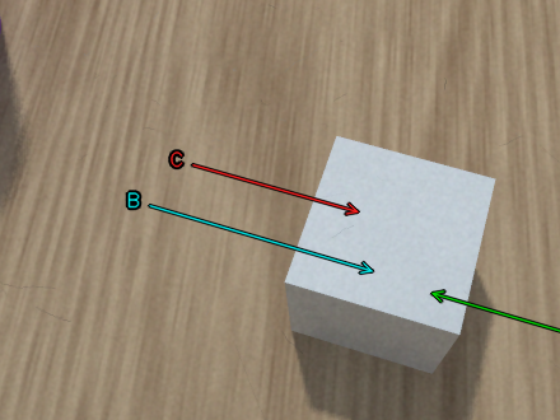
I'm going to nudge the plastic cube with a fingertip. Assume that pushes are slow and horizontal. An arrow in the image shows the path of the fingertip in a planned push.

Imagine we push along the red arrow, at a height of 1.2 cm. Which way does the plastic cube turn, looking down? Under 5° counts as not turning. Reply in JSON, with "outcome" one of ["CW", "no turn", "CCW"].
{"outcome": "CW"}
